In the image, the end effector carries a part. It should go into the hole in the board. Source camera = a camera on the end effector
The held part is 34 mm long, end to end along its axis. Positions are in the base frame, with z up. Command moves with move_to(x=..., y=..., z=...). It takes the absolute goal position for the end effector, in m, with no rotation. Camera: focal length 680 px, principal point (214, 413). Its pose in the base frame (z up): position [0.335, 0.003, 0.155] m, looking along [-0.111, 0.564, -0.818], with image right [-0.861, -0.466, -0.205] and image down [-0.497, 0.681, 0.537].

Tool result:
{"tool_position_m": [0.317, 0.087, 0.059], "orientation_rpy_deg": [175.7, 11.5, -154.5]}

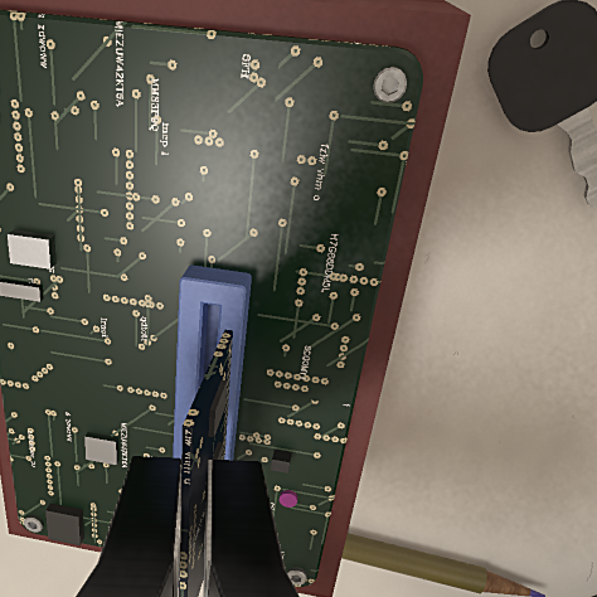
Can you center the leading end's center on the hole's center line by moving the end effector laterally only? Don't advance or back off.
move_to(x=0.322, y=0.090, z=0.059)
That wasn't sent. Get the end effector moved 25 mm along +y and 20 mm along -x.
move_to(x=0.297, y=0.112, z=0.059)
